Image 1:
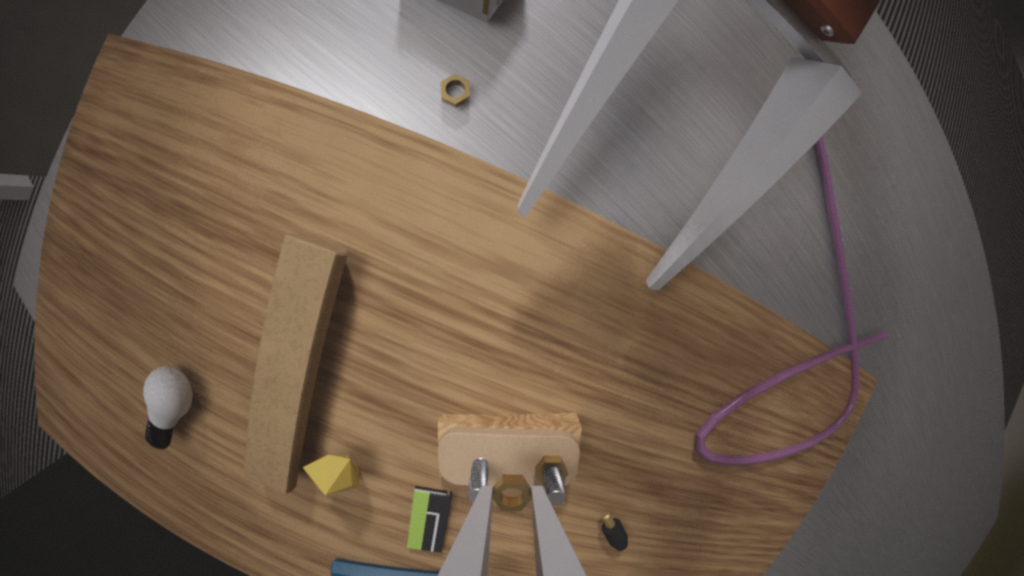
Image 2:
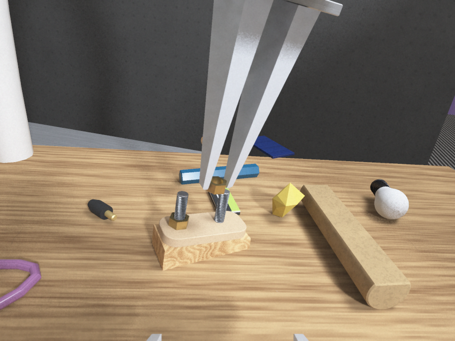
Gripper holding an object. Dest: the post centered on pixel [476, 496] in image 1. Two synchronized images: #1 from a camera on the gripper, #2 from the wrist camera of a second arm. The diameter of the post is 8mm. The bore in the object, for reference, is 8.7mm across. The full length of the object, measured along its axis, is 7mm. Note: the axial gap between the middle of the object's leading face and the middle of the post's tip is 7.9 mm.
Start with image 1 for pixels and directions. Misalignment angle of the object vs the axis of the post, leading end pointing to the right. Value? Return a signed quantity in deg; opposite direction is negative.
0
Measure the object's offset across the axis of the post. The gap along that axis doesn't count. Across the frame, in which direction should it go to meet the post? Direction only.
left
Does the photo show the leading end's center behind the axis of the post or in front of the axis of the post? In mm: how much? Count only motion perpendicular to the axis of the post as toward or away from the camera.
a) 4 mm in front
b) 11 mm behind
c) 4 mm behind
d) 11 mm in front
d
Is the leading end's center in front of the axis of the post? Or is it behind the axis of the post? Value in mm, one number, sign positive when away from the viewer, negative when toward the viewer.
-11
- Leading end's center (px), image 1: (511, 488)
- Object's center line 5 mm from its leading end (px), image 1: (511, 495)
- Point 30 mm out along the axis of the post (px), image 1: (470, 544)
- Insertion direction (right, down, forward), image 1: [0.00, -0.13, 0.99]
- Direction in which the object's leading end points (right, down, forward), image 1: [0.00, -0.09, 1.00]
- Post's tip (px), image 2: (224, 191)
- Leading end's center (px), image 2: (215, 189)
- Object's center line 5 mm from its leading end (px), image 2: (216, 183)
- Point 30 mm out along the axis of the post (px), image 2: (232, 153)
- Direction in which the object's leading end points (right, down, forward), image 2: [-0.20, 0.89, 0.42]
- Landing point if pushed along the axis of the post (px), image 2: (213, 199)
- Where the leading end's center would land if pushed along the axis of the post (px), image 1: (511, 477)
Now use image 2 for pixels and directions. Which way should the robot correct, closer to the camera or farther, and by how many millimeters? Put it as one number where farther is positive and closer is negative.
+16 mm
